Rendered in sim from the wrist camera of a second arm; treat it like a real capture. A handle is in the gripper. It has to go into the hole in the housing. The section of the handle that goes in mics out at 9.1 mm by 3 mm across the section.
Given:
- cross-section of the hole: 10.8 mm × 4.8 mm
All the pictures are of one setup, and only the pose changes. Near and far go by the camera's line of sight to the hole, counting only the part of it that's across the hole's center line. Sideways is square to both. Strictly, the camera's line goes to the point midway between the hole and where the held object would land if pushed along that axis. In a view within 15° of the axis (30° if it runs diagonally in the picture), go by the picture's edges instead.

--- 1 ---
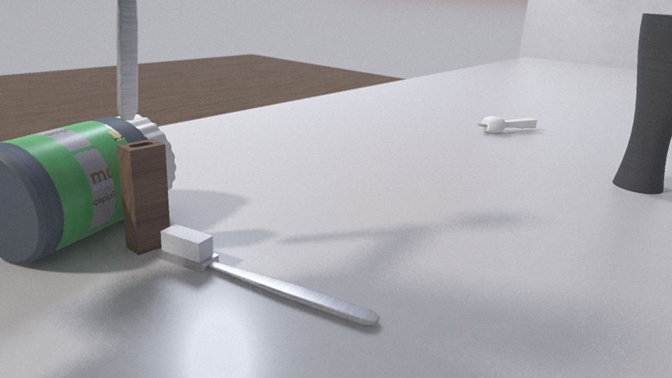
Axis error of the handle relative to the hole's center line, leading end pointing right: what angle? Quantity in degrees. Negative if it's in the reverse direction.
-4
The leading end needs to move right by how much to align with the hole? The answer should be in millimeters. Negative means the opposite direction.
4.5
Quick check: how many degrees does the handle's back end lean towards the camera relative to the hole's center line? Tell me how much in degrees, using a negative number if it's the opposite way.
0
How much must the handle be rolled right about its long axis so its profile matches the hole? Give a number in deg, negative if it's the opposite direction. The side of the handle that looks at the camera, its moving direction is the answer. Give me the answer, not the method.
-11
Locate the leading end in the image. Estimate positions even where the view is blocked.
[127, 120]
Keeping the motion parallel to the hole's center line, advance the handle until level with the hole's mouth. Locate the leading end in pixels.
[130, 149]
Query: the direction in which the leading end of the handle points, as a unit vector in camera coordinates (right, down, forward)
[-0.12, 0.94, 0.33]
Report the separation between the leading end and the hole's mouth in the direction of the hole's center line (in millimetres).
12.4

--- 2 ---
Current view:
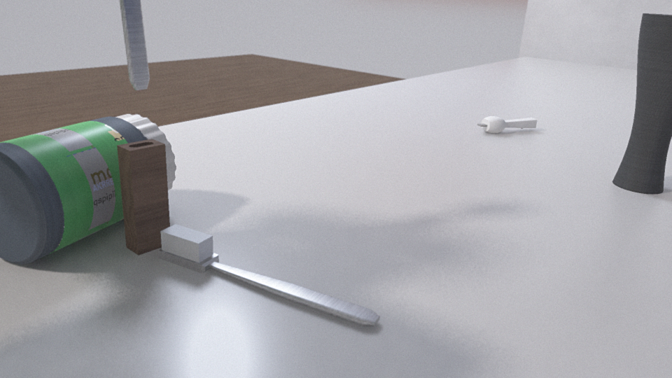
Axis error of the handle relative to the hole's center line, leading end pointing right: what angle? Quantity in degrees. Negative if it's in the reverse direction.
3
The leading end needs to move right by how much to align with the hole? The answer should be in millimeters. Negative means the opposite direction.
-1.4
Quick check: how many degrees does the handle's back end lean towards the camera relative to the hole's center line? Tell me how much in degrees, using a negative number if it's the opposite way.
-4
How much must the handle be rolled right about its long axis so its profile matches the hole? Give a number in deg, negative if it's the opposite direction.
-9
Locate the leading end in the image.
[140, 89]
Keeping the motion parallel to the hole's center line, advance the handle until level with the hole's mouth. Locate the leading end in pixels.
[145, 145]
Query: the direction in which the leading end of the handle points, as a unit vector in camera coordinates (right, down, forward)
[0.01, 0.95, 0.30]
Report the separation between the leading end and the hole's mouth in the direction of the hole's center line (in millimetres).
23.8

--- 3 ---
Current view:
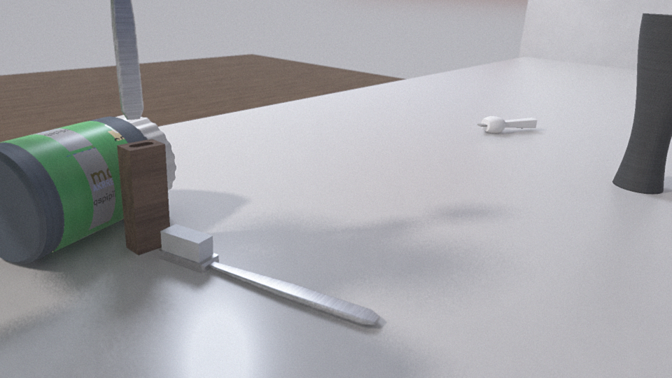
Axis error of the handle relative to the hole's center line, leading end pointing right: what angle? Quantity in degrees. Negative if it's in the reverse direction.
1
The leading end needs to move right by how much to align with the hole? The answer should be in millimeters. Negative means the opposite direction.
2.3
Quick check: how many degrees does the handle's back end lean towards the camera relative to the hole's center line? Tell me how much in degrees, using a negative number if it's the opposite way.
-2
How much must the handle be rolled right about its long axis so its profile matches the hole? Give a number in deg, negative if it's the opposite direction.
9
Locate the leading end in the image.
[133, 119]
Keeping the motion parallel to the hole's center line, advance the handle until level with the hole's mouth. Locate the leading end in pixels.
[135, 145]
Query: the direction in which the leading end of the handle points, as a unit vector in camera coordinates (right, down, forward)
[-0.02, 0.95, 0.33]
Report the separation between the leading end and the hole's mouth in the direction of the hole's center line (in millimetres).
11.5

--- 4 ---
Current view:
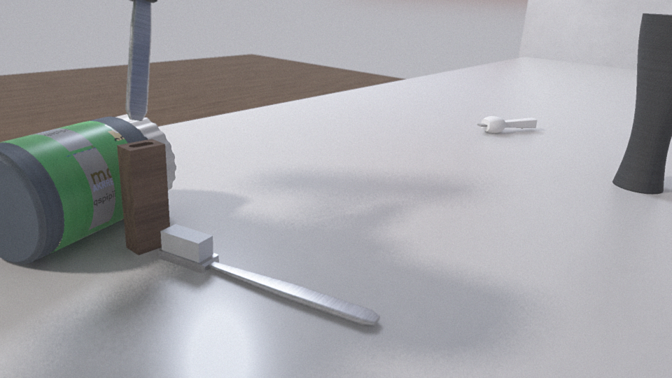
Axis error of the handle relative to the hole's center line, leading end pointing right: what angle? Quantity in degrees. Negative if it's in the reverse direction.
-7
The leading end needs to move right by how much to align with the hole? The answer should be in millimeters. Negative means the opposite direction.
1.4
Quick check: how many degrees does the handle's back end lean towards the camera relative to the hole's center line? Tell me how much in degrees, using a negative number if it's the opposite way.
-20
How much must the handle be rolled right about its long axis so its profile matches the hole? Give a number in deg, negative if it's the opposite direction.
4
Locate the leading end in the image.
[135, 120]
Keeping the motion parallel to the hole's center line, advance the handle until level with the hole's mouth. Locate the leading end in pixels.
[137, 145]
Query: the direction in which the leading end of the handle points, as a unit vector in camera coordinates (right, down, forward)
[-0.05, 1.00, -0.01]
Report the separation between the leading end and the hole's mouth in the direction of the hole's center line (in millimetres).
10.9

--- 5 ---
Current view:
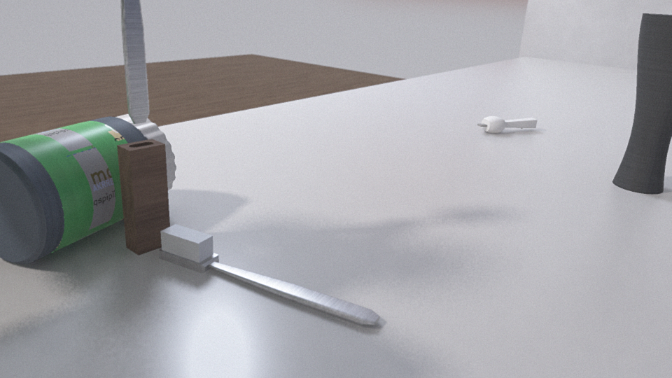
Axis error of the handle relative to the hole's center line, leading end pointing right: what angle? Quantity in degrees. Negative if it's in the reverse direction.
0
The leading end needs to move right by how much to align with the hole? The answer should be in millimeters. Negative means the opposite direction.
0.0
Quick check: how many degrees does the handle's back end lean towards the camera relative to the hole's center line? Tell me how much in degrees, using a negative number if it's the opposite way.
0
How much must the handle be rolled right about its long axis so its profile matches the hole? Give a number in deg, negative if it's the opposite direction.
0
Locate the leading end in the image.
[139, 122]
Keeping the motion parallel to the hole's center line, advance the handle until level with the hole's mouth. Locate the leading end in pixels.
[141, 144]
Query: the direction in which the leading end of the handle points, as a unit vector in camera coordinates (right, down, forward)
[-0.05, 0.93, 0.35]
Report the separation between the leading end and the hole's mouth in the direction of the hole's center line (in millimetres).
9.5
